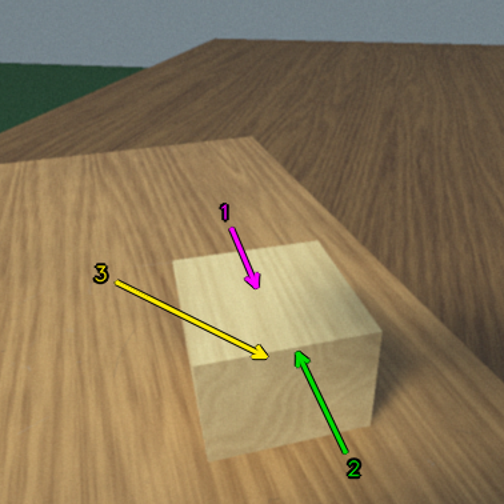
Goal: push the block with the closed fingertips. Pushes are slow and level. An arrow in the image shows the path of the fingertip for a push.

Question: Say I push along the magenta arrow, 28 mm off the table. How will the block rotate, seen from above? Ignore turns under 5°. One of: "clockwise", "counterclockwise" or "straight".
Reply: straight
